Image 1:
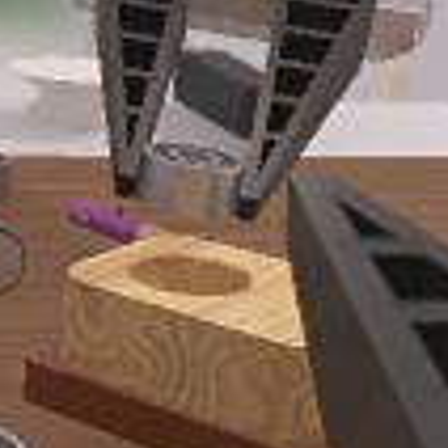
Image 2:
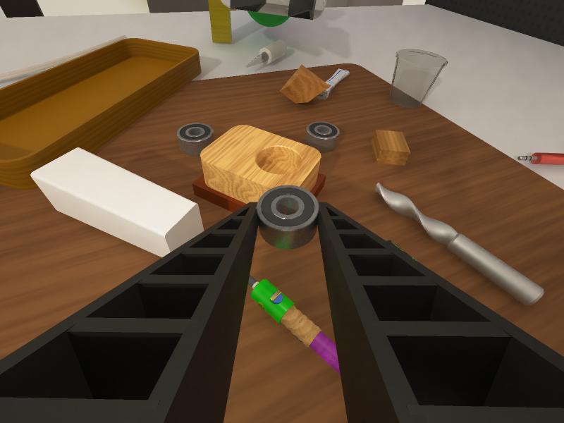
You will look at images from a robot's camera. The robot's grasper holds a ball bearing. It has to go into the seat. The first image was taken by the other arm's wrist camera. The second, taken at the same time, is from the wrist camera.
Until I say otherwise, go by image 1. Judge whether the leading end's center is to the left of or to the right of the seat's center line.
left

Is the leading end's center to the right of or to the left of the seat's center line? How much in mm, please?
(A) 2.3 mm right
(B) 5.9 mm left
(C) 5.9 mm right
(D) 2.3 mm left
D

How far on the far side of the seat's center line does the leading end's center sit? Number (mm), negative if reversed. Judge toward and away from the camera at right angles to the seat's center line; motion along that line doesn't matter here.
50.0

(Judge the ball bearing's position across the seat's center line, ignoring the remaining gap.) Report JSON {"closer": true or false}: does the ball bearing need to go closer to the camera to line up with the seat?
{"closer": true}

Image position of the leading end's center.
[185, 203]

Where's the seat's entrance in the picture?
[189, 273]

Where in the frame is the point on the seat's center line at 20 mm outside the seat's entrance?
[198, 180]

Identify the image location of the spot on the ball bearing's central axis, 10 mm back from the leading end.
[192, 164]

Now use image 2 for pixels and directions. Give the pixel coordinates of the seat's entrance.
[279, 159]

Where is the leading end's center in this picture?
[287, 225]

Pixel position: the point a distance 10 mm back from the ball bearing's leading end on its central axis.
[287, 209]

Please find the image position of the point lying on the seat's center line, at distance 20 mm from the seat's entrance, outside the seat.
[280, 127]

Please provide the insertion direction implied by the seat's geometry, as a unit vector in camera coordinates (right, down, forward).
[-0.06, 0.69, 0.72]

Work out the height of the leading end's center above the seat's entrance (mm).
1.6 mm

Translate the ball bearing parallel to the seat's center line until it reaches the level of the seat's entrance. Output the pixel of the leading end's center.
[287, 227]

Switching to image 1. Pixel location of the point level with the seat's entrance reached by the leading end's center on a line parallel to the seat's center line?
[185, 209]

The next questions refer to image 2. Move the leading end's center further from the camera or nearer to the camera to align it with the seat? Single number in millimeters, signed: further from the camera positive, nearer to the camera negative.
49.6

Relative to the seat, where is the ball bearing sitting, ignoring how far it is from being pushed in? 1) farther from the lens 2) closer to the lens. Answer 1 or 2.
2
